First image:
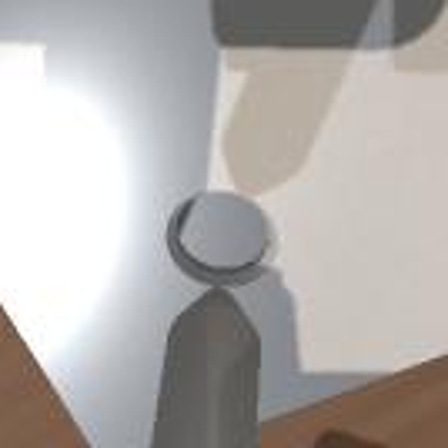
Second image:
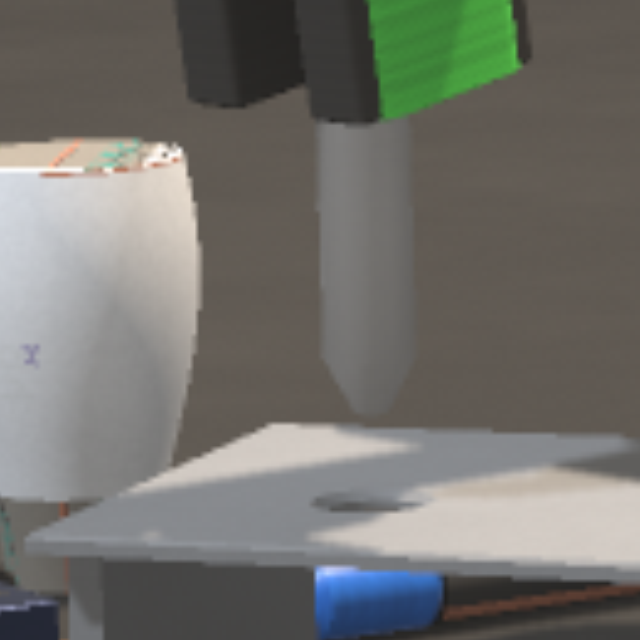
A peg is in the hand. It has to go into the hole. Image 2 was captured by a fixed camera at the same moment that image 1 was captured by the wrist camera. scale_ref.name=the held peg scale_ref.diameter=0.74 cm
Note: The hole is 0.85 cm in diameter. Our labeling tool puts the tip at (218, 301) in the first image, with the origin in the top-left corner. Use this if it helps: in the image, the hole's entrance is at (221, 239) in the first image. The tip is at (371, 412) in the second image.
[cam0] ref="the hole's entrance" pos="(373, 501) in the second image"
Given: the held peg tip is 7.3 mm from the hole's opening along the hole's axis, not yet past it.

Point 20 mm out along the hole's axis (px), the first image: (201, 434)
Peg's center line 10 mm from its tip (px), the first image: (207, 403)
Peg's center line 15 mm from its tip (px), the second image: (366, 226)
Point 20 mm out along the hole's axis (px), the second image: (364, 254)
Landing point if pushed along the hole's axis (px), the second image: (374, 501)
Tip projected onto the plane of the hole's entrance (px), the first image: (224, 239)
